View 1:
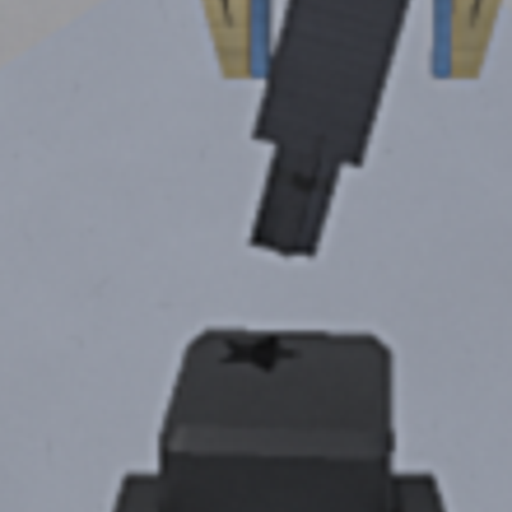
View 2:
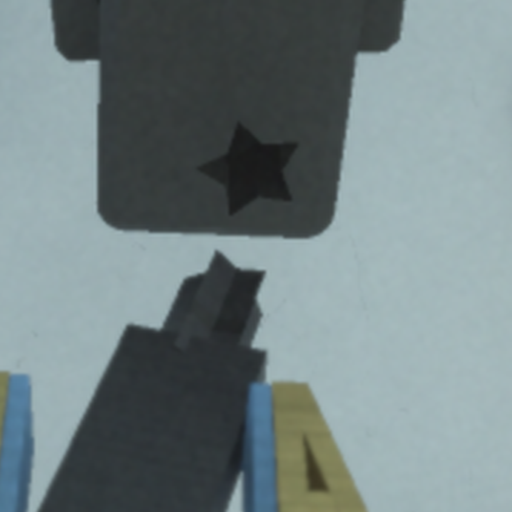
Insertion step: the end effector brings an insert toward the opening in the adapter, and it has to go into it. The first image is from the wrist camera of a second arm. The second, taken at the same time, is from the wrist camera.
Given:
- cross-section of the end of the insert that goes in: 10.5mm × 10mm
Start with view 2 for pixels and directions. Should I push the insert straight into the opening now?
Not yet. Tilt the insert's rear end 15.3 deg right and 5.4 deg closer to the camera, pivoting on its leading end. Move the insert 3.3 mm right and 8.4 mm closer to the camera. Then guide it straight in.
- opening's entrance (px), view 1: (258, 352)
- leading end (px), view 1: (278, 248)
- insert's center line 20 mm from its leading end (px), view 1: (316, 114)
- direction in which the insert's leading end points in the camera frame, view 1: [-0.26, 0.92, 0.29]
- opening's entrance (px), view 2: (251, 170)
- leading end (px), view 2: (228, 284)
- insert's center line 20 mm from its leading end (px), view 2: (183, 394)
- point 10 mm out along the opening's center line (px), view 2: (253, 209)
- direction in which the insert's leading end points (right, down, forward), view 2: [0.33, -0.66, 0.68]
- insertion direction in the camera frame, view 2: [0.08, -0.60, 0.80]
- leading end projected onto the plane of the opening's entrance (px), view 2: (227, 232)
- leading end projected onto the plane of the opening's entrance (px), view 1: (278, 328)
